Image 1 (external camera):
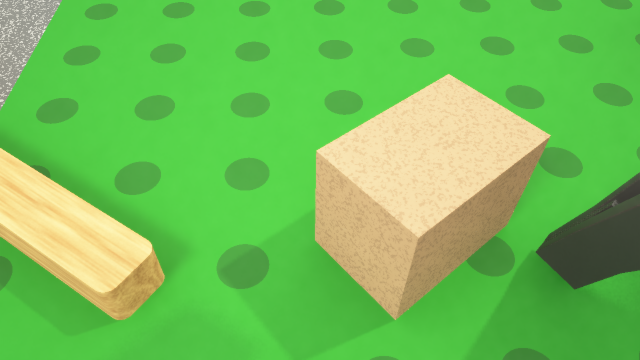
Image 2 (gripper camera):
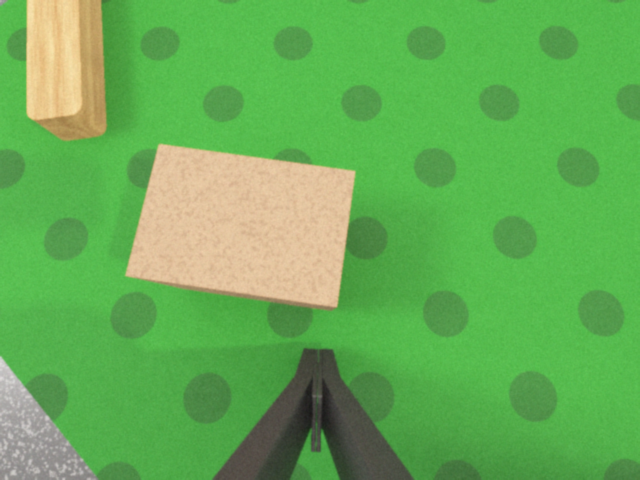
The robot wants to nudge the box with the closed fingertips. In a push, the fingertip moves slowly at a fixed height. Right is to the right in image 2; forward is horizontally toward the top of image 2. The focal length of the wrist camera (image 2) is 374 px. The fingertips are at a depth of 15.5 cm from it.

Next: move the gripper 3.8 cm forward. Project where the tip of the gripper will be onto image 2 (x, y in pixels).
(317, 279)

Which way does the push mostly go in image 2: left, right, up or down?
up

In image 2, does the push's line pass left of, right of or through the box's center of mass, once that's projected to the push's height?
Right of it

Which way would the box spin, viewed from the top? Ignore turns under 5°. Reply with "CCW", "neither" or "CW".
CCW

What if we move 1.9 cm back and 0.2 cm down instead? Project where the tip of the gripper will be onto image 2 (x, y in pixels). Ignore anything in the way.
(316, 418)

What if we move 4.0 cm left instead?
(220, 370)
